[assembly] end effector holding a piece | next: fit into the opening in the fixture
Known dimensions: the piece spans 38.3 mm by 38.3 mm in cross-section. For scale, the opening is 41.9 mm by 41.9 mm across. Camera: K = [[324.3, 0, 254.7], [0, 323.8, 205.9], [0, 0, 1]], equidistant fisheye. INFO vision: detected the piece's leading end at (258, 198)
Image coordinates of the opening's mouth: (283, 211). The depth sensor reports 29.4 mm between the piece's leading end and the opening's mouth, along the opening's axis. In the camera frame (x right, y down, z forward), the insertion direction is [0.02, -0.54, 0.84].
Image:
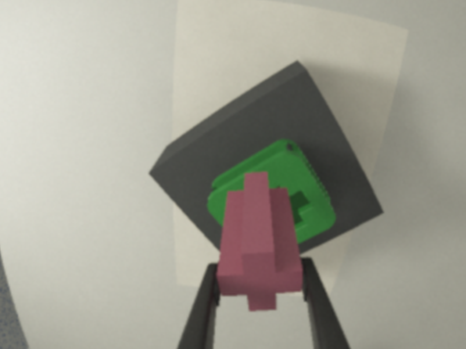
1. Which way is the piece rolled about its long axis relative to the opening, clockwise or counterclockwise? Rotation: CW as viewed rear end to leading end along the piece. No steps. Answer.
clockwise

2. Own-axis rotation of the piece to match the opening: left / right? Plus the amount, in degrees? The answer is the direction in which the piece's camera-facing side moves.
29° left

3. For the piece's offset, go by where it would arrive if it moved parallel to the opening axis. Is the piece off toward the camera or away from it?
toward

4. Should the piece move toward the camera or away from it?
away

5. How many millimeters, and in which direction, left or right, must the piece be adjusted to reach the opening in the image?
17.6 mm, right
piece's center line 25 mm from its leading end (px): (258, 220)
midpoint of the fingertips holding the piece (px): (260, 265)
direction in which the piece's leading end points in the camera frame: [-0.01, -0.53, 0.85]
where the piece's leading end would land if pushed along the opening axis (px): (258, 177)
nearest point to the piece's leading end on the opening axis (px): (286, 234)
